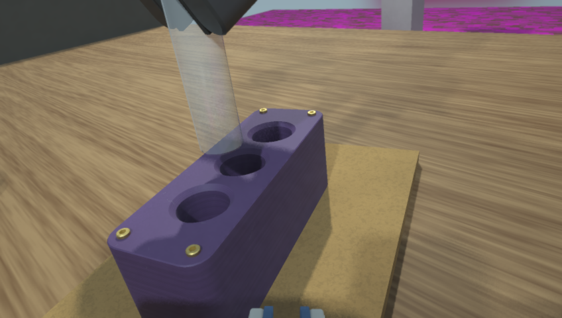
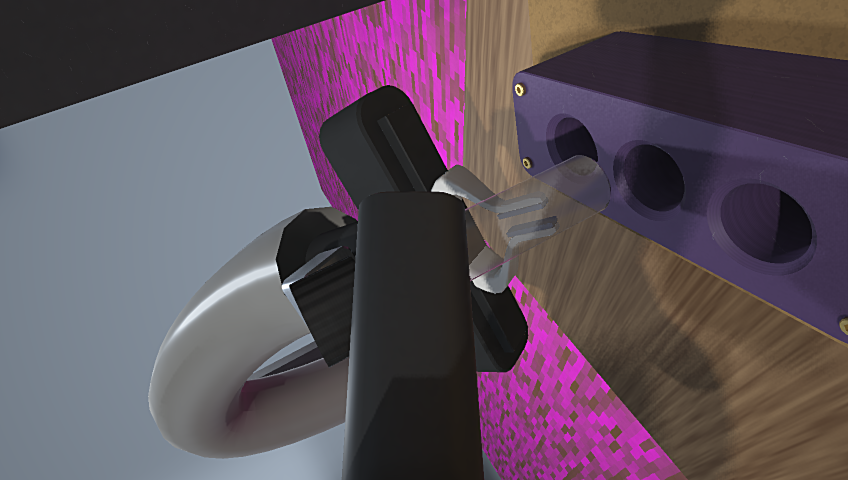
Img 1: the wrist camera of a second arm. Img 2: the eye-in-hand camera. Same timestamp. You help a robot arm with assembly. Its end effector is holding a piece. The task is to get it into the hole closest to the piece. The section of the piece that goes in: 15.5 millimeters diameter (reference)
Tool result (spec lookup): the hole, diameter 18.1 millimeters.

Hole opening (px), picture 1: (241, 161)
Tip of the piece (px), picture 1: (222, 146)
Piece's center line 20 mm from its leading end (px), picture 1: (209, 92)
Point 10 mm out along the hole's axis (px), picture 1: (237, 138)
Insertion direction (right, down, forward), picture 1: [0.12, 0.87, 0.48]
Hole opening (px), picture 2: (646, 181)
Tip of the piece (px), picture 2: (590, 182)
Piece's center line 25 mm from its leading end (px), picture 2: (509, 223)
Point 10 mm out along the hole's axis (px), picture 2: (616, 197)
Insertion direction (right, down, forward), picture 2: [0.86, -0.43, 0.26]
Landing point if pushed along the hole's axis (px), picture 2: (621, 166)
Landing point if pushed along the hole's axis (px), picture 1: (227, 171)

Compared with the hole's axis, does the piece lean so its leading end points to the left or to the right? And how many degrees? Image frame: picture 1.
0°

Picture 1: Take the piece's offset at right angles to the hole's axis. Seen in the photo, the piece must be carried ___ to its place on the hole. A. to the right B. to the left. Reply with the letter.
A

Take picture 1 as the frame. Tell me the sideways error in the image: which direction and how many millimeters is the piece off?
Left, 5.9 mm

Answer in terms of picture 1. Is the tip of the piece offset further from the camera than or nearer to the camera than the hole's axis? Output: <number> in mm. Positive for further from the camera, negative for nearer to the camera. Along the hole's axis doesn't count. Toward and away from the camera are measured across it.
-5.7

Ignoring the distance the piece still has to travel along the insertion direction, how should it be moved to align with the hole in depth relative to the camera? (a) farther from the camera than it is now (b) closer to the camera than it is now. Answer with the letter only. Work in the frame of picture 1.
a

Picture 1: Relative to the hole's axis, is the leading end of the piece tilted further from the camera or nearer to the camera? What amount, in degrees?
0°

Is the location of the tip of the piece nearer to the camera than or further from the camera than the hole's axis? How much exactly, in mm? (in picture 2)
Further, 5.1 mm

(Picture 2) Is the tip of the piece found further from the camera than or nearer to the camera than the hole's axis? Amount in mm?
Further, 5.1 mm
